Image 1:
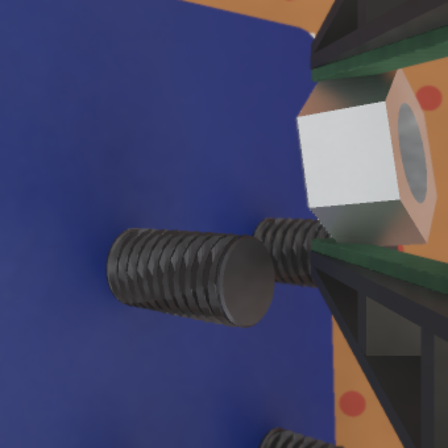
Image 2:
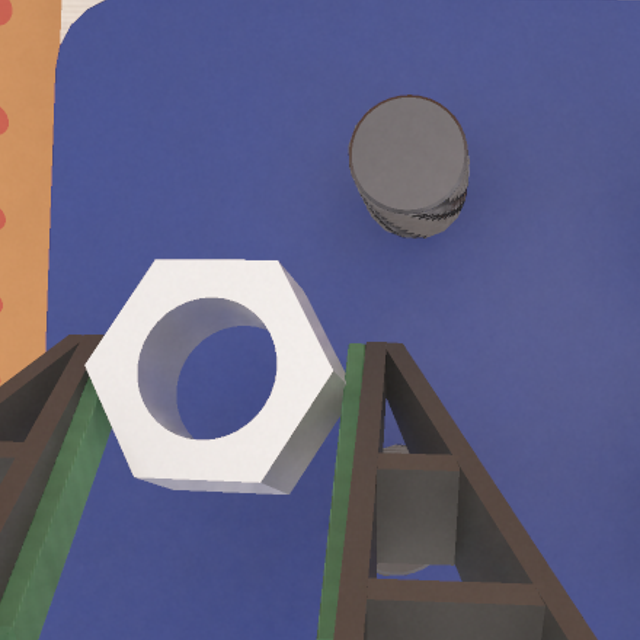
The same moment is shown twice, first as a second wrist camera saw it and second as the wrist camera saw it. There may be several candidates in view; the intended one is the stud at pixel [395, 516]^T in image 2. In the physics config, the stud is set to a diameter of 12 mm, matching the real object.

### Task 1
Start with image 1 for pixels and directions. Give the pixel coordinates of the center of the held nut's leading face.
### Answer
(327, 164)
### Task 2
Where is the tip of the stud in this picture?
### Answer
(249, 281)
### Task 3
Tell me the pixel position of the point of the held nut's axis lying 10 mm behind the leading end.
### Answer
(411, 152)
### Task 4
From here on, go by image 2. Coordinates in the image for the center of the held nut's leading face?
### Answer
(239, 390)
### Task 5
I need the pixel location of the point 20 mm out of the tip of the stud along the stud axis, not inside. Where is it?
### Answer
(382, 545)
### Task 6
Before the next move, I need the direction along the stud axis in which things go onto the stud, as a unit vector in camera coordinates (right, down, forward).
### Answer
[0.08, 0.00, 1.00]
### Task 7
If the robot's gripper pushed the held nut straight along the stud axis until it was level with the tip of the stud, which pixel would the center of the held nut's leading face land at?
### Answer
(247, 389)
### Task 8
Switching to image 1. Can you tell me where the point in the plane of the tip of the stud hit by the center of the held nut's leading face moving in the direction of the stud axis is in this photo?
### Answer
(298, 164)
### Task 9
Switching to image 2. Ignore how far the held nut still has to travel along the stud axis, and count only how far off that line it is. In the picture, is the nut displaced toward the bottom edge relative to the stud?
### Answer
No
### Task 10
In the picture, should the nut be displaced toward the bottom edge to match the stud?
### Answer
Yes
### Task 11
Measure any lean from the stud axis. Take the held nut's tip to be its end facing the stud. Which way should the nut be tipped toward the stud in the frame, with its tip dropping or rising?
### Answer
rising
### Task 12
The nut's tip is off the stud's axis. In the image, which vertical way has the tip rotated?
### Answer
Down
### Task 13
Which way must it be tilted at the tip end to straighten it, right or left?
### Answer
left
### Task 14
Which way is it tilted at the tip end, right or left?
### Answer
right
